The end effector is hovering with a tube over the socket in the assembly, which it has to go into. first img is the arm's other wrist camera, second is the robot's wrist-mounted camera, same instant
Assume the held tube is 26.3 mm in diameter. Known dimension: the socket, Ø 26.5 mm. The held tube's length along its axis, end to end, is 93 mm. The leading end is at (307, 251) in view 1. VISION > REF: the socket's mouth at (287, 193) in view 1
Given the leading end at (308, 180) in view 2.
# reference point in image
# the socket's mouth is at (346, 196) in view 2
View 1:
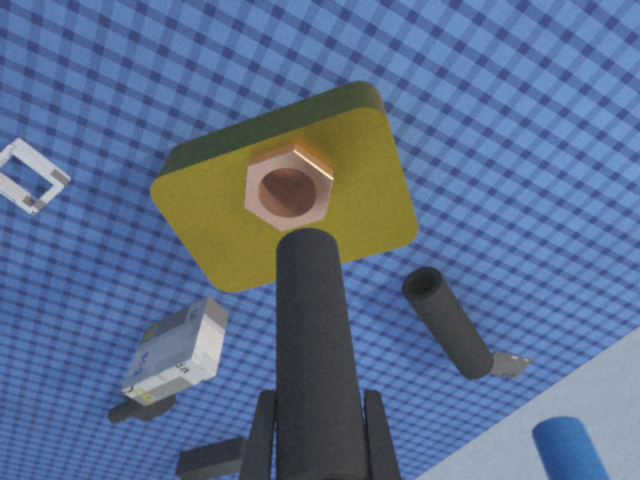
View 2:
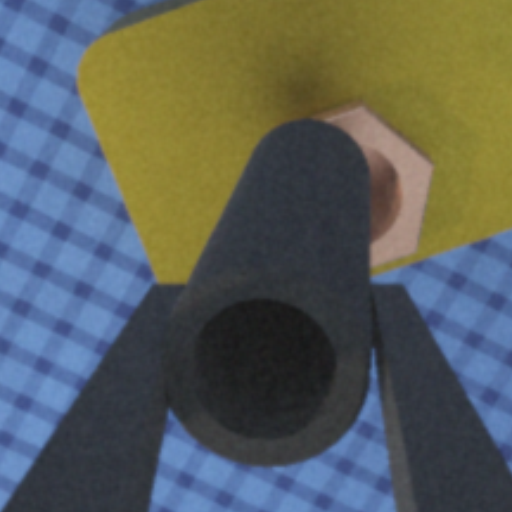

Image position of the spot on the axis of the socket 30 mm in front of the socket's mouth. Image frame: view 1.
(283, 234)
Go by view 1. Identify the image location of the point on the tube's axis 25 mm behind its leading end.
(310, 296)
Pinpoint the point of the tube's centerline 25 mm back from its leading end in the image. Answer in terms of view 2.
(300, 213)
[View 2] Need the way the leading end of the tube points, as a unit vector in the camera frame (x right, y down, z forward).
[0.07, -0.13, 0.99]
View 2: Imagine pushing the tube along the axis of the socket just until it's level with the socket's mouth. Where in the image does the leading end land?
(306, 146)
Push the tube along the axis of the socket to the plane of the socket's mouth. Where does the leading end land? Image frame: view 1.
(308, 216)
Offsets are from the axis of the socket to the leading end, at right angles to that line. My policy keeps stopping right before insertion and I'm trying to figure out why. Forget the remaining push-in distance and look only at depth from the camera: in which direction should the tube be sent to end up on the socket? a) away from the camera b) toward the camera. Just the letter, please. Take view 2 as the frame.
a
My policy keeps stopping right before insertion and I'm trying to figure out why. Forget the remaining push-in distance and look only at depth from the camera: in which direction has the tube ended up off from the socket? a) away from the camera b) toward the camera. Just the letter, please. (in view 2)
b
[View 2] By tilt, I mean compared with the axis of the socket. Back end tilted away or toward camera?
toward
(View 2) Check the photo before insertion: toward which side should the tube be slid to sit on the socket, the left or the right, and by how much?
The right, 8.0 mm
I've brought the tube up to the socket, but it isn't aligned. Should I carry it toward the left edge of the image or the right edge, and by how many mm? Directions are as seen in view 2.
The right edge, 8.0 mm
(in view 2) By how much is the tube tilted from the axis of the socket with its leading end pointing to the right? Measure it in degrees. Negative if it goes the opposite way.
3.7
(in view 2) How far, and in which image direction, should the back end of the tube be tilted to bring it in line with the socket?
3.7° to the right
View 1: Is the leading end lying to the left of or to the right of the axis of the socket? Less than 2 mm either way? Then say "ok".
right
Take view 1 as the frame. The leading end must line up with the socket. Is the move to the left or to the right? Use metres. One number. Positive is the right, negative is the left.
-0.0103
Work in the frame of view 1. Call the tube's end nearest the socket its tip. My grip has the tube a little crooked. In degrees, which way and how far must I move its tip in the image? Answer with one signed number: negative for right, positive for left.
-4.4°
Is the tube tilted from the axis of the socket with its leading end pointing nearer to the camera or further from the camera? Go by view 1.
nearer
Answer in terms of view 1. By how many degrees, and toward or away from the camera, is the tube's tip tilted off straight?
3.3 degrees, toward the camera.
